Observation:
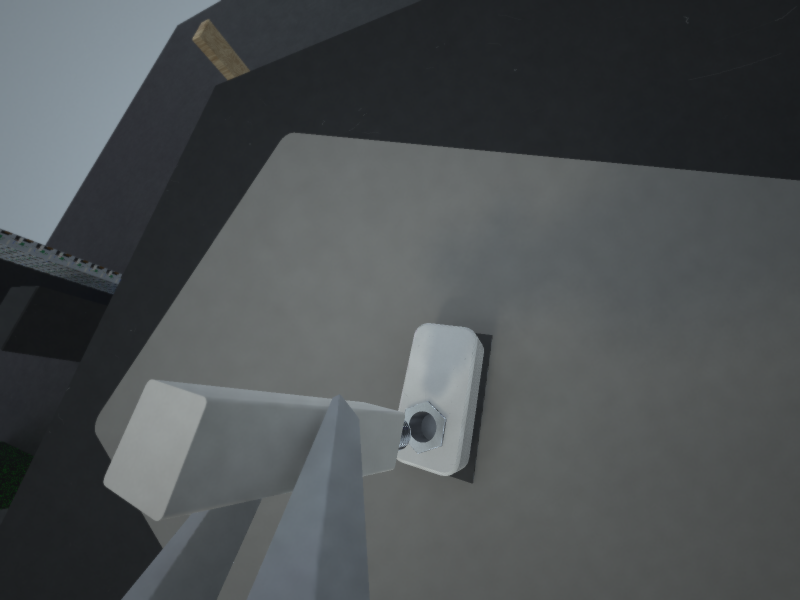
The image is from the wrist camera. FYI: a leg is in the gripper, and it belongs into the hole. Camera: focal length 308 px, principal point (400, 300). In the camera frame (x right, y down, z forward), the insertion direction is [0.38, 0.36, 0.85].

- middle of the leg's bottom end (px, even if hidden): (397, 433)
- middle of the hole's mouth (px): (422, 426)
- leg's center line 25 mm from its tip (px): (374, 434)
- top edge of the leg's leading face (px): (397, 418)
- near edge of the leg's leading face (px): (410, 433)
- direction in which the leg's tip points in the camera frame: [0.38, 0.36, 0.85]
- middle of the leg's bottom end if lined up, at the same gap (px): (404, 426)
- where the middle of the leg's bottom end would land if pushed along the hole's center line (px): (416, 432)
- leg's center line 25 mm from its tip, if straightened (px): (375, 434)
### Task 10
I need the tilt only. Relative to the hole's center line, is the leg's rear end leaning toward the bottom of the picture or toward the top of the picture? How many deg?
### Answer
0°
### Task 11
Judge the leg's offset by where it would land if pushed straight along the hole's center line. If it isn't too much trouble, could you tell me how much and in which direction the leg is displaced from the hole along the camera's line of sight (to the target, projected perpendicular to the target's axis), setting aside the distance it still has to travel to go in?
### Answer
3.9 mm away from the camera
